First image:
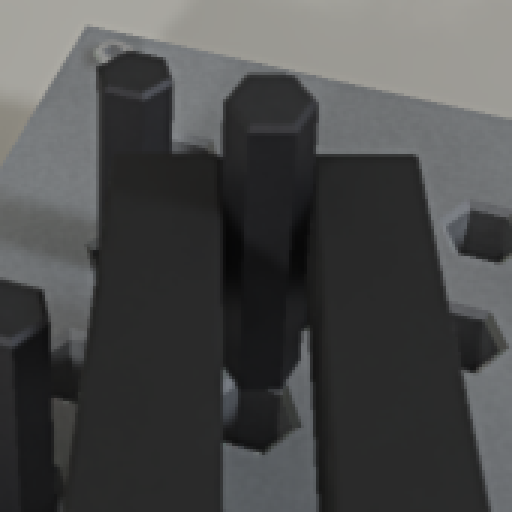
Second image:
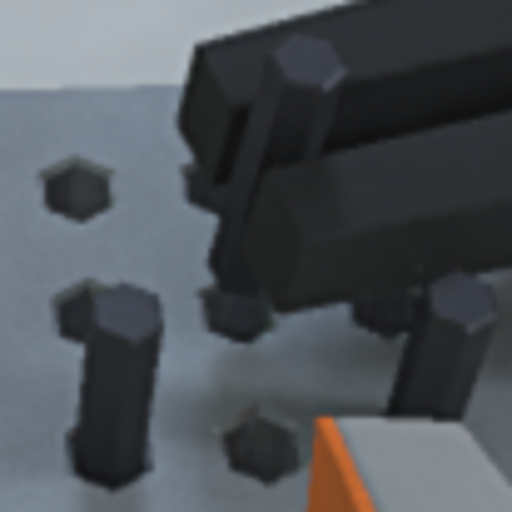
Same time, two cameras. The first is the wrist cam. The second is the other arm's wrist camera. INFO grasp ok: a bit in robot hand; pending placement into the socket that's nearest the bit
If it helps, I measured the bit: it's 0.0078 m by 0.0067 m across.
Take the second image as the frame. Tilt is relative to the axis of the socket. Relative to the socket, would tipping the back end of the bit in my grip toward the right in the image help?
No

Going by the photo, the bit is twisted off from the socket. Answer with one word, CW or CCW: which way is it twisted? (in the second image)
CCW

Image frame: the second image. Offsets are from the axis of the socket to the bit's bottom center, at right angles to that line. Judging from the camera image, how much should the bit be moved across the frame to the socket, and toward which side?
0.7 mm toward the right

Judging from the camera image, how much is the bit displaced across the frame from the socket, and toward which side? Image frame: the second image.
0.7 mm toward the left

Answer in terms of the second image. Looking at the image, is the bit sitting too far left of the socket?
Yes
